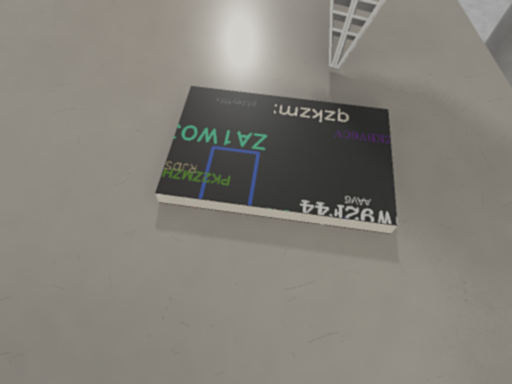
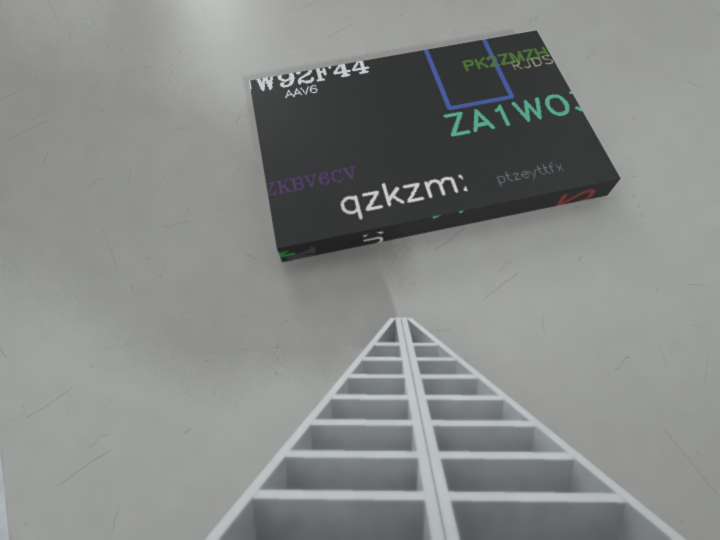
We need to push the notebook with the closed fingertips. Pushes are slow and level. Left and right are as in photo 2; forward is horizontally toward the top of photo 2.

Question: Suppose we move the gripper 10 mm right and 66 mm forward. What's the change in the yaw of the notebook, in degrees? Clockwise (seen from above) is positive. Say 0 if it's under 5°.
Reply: 0

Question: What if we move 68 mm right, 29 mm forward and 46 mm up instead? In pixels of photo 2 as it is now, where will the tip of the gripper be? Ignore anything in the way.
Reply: [657, 181]
